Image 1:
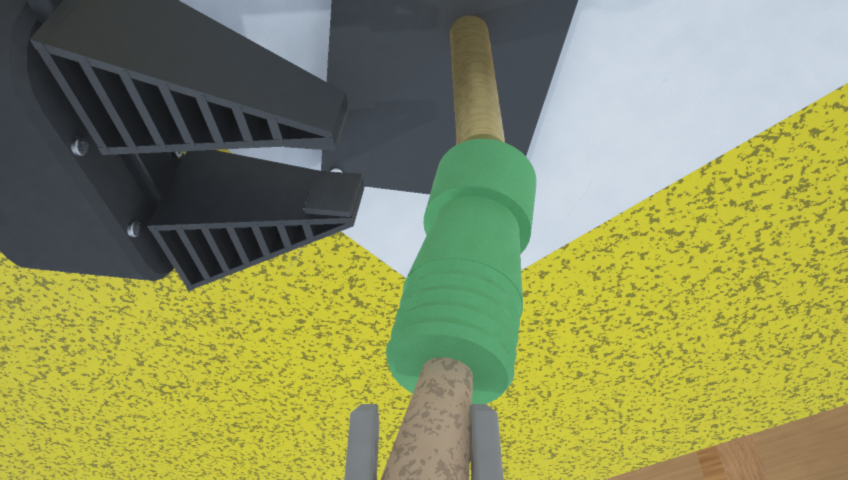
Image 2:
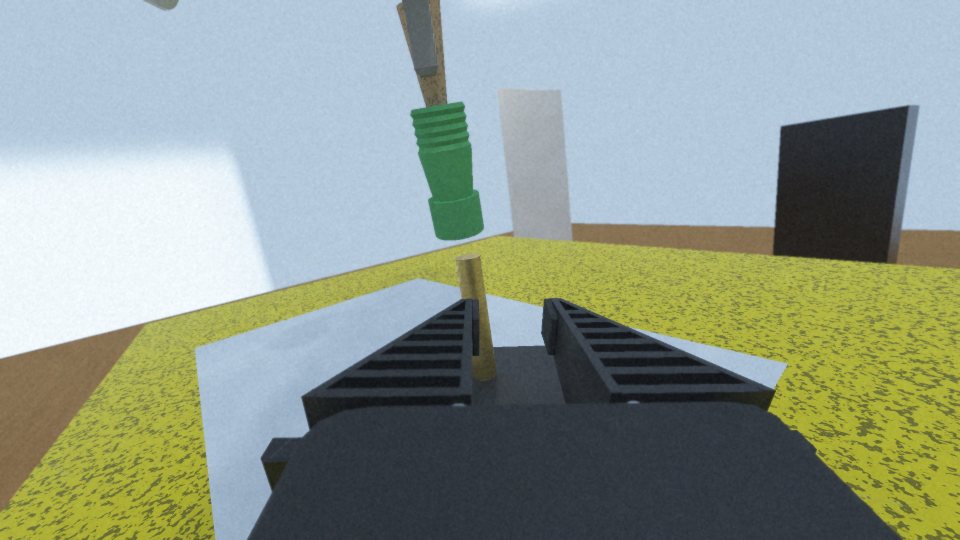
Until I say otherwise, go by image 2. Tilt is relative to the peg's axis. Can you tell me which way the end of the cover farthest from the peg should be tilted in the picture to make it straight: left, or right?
Right
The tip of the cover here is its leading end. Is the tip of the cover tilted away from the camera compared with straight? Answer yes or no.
yes
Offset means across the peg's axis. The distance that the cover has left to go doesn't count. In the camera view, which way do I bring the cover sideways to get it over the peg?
To the right
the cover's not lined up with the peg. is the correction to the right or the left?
to the right
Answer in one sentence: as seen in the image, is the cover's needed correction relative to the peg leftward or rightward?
Its needed correction is rightward.
